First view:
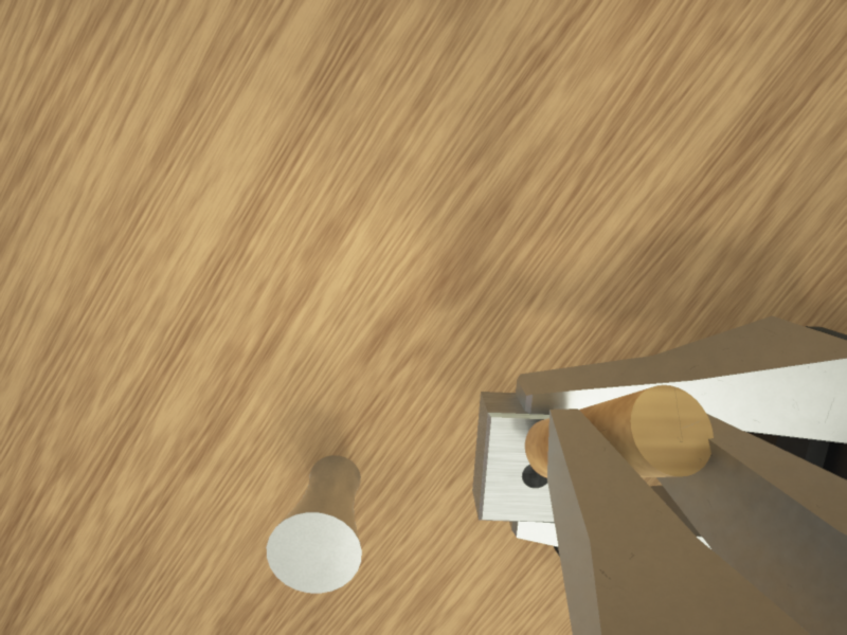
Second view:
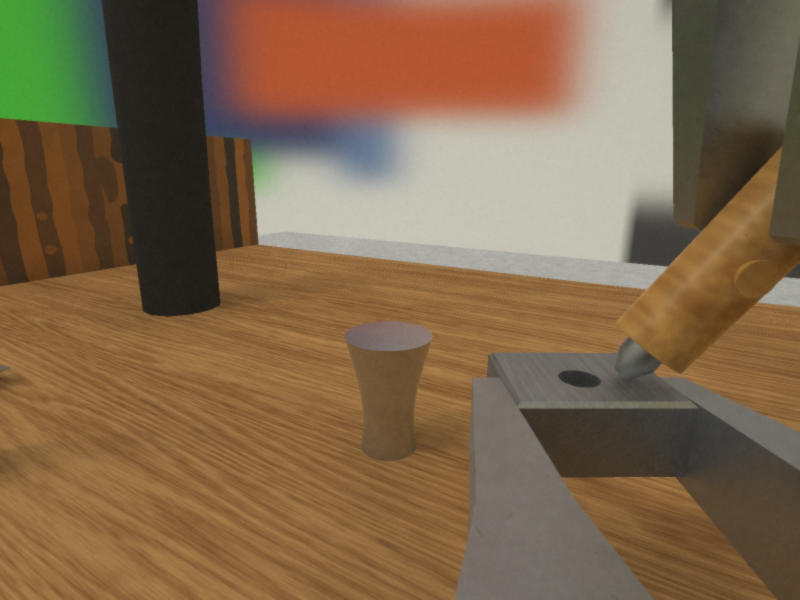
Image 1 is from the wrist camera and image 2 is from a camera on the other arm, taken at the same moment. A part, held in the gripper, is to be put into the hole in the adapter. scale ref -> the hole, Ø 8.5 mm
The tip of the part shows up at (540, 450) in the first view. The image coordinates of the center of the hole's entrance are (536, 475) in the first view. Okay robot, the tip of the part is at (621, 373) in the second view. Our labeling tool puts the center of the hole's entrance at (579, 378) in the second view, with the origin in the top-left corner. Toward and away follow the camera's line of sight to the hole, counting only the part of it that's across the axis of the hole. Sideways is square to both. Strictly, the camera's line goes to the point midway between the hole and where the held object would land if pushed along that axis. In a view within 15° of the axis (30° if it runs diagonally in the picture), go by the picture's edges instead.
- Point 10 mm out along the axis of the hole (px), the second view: (584, 333)
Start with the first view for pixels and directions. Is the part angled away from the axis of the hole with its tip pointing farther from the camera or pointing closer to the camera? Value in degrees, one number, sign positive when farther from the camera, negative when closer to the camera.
27
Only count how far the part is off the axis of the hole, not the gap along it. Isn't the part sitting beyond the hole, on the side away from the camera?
No
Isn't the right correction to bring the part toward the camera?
No
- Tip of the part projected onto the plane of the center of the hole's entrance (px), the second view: (620, 378)
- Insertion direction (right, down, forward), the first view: [-0.02, -0.24, 0.97]
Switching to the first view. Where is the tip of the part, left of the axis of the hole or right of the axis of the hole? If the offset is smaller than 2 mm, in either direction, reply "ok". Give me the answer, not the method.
Right
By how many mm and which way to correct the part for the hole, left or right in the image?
4 mm left
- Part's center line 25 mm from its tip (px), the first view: (583, 443)
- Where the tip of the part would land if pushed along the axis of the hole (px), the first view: (539, 448)
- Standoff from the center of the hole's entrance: 1 mm
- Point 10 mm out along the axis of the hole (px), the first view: (545, 496)
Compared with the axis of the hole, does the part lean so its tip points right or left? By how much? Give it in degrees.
22° left
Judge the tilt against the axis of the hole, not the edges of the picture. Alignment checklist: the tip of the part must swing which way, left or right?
right
